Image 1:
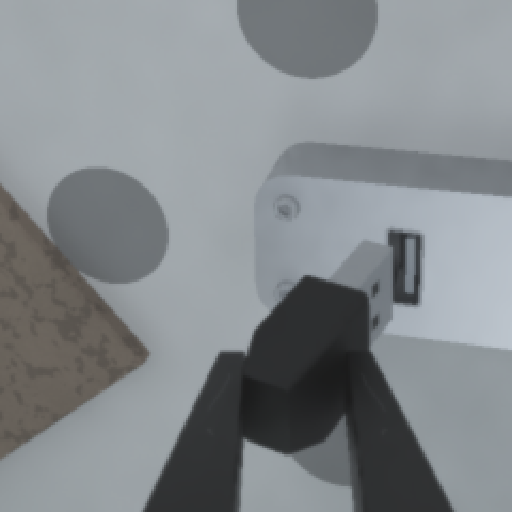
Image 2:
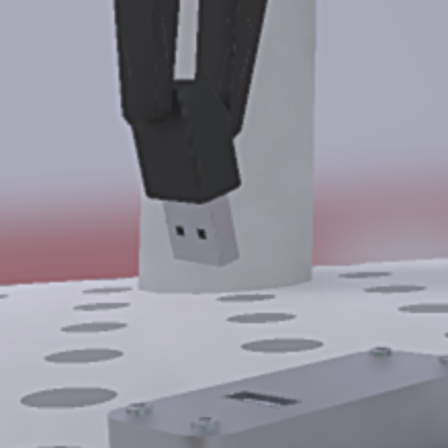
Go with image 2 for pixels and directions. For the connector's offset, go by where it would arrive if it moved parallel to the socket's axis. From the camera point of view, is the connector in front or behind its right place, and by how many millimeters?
Behind, 7.8 mm
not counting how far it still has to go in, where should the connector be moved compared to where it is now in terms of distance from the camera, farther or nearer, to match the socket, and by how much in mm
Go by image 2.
nearer, 7.8 mm
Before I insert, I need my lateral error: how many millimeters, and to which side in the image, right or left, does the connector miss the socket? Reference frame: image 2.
7.5 mm, left
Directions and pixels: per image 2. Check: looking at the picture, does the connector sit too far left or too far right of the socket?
Too far left
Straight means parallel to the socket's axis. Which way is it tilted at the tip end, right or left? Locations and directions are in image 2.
right
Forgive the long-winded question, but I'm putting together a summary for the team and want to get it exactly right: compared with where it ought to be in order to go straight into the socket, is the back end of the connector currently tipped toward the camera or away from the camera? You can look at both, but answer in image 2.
Toward
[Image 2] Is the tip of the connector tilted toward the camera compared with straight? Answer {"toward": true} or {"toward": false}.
{"toward": false}
